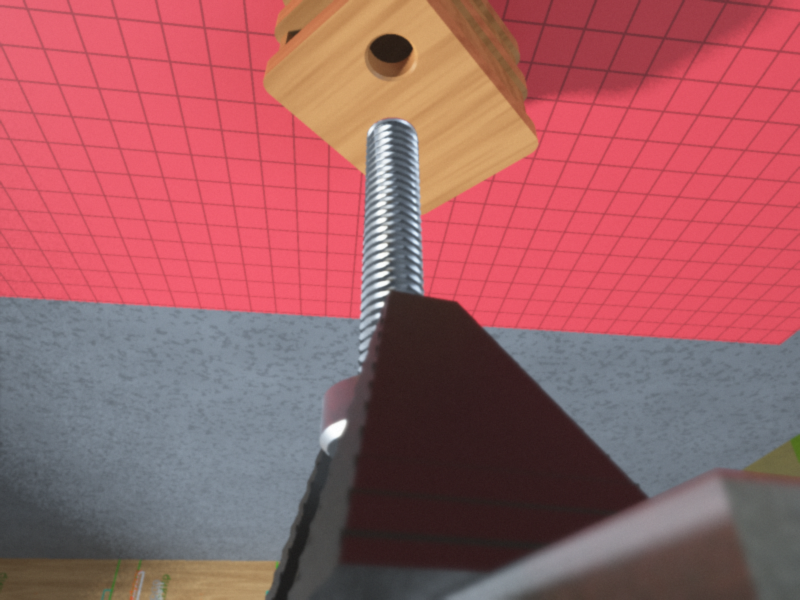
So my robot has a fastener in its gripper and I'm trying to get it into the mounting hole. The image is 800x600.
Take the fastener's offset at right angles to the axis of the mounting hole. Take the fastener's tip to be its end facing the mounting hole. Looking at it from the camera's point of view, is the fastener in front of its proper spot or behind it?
front

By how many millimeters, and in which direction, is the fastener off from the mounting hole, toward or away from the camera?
3.1 mm toward the camera

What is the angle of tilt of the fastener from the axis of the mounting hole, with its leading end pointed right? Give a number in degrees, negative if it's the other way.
0

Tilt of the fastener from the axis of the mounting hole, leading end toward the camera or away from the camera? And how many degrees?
0 deg

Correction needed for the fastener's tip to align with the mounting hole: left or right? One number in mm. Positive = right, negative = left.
-0.5

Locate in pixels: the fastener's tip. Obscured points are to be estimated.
(392, 137)

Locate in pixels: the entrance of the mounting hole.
(391, 57)

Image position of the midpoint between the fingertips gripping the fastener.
(392, 351)

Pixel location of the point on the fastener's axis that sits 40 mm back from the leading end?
(392, 276)

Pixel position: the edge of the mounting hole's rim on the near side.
(391, 35)

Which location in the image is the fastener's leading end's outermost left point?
(367, 136)

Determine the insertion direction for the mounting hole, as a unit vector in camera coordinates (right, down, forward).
[0.00, -0.82, 0.58]

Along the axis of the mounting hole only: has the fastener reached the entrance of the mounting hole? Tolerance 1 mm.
no

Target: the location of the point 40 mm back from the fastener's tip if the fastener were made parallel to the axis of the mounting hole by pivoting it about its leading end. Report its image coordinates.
(391, 275)

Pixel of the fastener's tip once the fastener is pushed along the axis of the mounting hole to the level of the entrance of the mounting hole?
(393, 47)

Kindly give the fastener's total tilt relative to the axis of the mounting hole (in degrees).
0 deg
